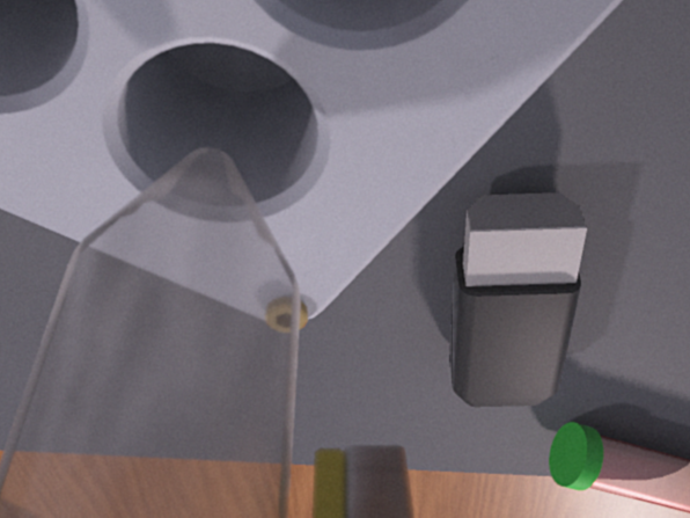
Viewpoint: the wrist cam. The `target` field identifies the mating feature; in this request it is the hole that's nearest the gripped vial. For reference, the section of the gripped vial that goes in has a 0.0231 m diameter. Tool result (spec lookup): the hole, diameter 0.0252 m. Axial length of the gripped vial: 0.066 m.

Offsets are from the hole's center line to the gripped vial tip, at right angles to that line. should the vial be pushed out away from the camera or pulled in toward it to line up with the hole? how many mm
pushed out away from the camera, 0.9 mm
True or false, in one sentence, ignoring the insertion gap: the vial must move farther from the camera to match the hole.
True, it must move farther from the camera.
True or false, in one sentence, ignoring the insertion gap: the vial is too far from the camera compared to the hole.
False, it is not too far from the camera.
